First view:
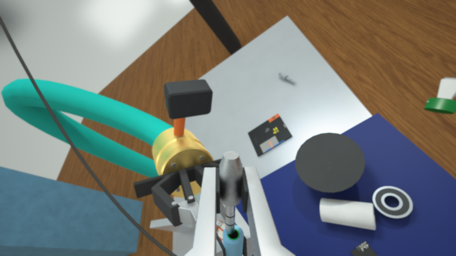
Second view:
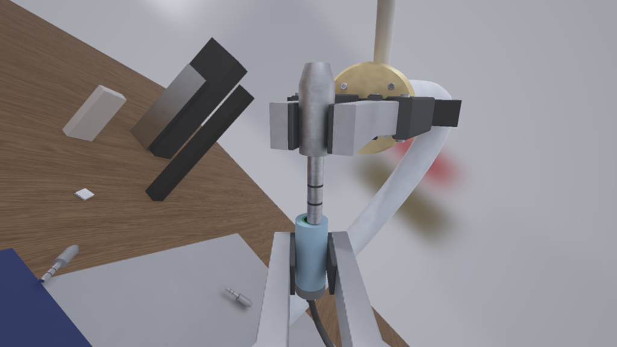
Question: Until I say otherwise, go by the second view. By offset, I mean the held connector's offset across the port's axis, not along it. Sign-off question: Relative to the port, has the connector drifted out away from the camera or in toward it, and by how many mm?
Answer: In toward the camera, 2.8 mm

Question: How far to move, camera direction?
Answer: 2.8 mm away from the camera.

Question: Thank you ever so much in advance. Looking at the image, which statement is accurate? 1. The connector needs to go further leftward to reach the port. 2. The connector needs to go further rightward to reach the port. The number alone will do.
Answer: 1
